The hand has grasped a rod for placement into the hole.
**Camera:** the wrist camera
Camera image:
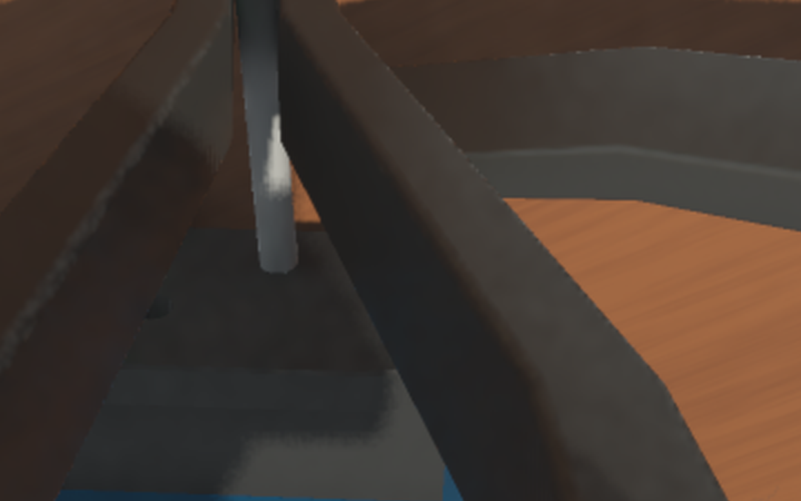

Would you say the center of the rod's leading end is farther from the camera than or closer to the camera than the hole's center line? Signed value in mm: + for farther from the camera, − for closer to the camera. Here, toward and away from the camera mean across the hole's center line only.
+7.9

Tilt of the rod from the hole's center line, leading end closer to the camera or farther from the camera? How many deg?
closer, 1.9°

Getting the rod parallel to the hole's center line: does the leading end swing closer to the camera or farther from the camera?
farther

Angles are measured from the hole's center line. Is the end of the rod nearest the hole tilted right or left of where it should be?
right

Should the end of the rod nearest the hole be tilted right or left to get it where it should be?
left

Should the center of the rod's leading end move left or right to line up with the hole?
left

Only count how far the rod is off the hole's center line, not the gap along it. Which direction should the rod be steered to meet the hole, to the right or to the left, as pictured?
It should be steered to the left.

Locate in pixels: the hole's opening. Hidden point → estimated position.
[151, 306]

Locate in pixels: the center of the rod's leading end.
[279, 264]

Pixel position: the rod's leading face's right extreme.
[298, 262]

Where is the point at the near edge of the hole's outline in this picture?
[150, 319]

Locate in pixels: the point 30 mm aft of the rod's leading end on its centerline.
[258, 40]

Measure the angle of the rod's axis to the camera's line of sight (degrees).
57.1°

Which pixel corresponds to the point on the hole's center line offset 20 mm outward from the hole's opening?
[150, 157]

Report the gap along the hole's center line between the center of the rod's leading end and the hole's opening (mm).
0.4 mm

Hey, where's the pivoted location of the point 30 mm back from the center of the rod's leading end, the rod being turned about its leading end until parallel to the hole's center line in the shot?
[284, 43]

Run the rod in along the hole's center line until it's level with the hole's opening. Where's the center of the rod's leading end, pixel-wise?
[279, 266]

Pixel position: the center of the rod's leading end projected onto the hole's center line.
[151, 303]
